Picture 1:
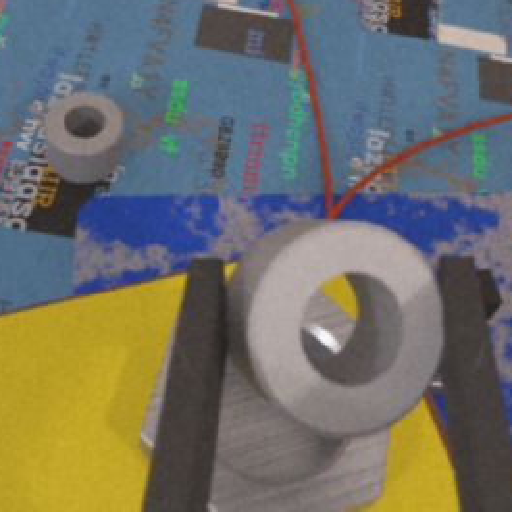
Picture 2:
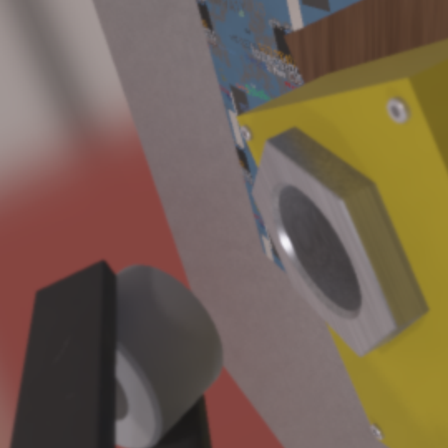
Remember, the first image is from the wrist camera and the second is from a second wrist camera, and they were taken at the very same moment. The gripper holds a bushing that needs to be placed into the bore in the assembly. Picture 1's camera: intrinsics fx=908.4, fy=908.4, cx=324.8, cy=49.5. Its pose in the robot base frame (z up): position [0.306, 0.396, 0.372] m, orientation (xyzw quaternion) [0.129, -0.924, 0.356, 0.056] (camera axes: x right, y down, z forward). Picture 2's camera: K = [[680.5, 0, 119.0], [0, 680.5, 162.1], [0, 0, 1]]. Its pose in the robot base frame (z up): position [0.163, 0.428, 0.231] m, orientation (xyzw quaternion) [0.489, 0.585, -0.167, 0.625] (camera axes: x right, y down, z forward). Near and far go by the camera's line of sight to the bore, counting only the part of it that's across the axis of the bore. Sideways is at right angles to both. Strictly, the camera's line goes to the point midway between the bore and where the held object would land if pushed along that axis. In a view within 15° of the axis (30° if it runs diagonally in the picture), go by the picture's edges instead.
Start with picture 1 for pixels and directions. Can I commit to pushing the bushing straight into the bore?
No. Tilt the bushing's tail end 18° left and 26° away from the camera, pivoting on its leading end. Then slide it straight in.
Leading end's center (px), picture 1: x=311, y=311
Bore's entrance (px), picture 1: x=276, y=394
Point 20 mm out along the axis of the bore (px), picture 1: x=291, y=359
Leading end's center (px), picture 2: x=163, y=327
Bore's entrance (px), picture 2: x=312, y=250
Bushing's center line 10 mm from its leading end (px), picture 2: x=138, y=349
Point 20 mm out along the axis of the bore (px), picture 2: x=245, y=284
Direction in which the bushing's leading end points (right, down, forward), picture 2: [0.66, -0.39, 0.65]
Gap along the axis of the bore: 43.5 mm
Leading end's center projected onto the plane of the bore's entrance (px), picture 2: x=312, y=250
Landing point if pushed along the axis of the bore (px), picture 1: x=276, y=394
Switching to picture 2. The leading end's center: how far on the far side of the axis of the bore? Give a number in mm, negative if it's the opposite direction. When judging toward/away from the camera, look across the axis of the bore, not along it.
0.0
